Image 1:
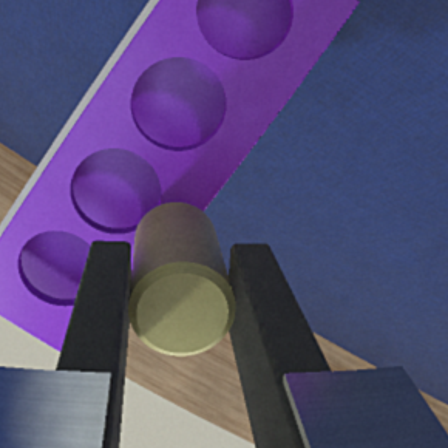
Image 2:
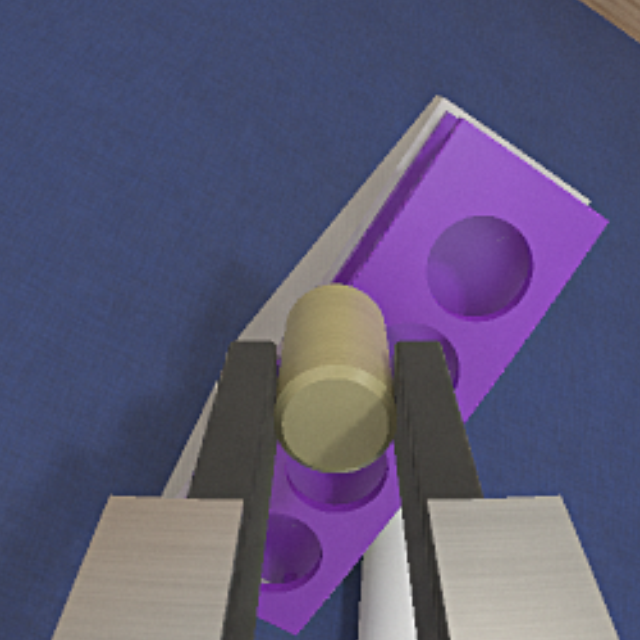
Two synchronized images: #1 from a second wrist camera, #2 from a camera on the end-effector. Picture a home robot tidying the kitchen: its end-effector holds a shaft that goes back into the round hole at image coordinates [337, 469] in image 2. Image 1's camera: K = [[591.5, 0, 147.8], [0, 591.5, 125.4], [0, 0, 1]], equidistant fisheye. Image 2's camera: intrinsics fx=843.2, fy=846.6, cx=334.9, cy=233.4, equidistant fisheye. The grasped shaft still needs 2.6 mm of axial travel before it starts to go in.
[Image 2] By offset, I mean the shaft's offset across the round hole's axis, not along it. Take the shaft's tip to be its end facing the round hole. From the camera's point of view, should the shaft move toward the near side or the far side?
Toward the far side.

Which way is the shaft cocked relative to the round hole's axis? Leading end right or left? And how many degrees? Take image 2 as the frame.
right, 2°

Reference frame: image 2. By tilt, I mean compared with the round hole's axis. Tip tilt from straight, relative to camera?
4° toward the camera.

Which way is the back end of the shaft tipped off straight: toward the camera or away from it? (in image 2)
The back end is tipped away from the camera.

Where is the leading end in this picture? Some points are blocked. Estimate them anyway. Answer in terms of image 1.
(175, 238)

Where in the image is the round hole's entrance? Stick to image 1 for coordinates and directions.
(178, 104)

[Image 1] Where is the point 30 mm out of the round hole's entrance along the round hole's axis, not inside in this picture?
(178, 129)

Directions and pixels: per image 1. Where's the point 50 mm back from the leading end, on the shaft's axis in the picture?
(182, 312)

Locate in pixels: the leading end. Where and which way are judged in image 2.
(335, 328)

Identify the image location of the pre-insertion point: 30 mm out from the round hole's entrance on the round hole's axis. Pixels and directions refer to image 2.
(341, 526)

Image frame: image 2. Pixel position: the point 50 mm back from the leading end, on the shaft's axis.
(335, 423)

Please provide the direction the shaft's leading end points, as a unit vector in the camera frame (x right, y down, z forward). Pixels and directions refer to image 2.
[0.00, -0.28, 0.96]

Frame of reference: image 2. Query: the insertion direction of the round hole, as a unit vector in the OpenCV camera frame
[-0.03, -0.21, 0.98]

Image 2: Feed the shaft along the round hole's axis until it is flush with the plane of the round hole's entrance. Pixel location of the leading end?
(334, 325)

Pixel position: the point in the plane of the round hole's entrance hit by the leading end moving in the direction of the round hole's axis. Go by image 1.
(175, 235)

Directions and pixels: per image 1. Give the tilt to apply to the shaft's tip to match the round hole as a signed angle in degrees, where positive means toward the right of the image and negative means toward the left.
+2°

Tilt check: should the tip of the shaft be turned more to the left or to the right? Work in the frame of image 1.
right
